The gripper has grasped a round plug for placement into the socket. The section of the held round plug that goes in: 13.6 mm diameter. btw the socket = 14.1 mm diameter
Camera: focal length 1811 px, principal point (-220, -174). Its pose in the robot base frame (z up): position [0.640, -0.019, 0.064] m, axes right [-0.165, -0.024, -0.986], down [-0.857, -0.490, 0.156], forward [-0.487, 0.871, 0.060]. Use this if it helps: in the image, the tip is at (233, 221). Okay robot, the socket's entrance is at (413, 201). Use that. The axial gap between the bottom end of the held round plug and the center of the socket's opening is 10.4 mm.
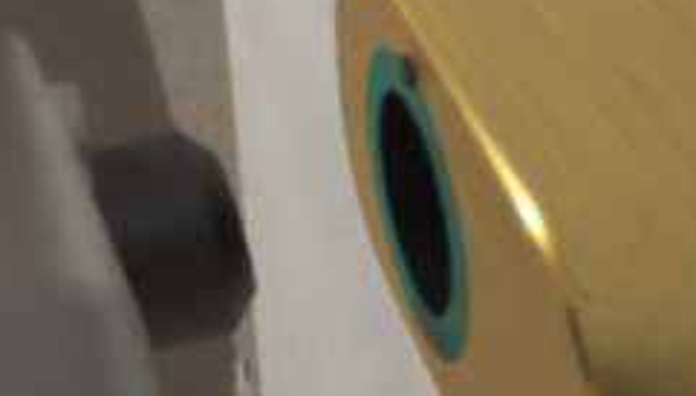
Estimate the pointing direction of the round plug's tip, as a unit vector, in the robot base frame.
[0.10, 0.04, -0.99]
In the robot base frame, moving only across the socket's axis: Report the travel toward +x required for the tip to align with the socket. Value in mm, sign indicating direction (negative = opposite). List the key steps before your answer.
Move toward the bottom of the picture ≈ 0.3 mm, along [-0.73, -0.69, 0.00]
Move further from the camera ≈ -4.8 mm, along [-0.69, 0.73, 0.00]
x: 0.3 × -0.73 + -4.8 × -0.69 = 3.1 mm
=> 3.1
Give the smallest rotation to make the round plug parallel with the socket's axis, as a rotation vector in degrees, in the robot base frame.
[-2, 6, 0]
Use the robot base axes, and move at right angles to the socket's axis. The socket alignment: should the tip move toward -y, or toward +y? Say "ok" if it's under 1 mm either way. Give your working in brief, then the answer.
Move toward the bottom of the picture ≈ 0.3 mm, along [-0.73, -0.69, 0.00]
Move further from the camera ≈ -4.8 mm, along [-0.69, 0.73, 0.00]
y: 0.3 × -0.69 + -4.8 × 0.73 = -3.7 mm
=> -y
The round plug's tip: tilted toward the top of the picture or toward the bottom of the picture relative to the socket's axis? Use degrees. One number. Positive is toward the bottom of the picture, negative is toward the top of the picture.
-6
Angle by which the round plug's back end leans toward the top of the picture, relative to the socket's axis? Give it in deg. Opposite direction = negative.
-6
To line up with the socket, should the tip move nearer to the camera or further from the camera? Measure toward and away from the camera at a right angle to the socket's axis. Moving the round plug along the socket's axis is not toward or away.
Nearer
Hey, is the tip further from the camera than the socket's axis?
Yes
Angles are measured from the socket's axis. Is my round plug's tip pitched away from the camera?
No.
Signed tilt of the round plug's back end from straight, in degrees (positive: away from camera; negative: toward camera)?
+2°
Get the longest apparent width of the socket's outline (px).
234 px
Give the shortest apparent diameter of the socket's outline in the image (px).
55 px
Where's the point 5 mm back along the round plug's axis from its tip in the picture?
(158, 240)
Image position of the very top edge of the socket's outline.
(389, 88)
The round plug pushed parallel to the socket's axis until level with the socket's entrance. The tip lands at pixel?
(394, 198)
